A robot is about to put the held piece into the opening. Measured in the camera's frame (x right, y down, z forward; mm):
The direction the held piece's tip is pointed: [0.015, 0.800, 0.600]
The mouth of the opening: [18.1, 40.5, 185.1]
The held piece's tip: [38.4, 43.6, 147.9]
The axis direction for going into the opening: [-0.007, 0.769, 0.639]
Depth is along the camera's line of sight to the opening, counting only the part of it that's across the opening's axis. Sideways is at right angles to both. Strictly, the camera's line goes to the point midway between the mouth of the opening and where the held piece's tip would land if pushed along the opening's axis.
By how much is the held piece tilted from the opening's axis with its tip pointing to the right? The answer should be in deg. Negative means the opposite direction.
2
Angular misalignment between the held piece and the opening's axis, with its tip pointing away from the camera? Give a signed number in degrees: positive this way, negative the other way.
-2
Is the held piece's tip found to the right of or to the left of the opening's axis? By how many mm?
right, 27.9 mm
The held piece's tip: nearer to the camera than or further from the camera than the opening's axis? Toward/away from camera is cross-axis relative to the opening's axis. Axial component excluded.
nearer
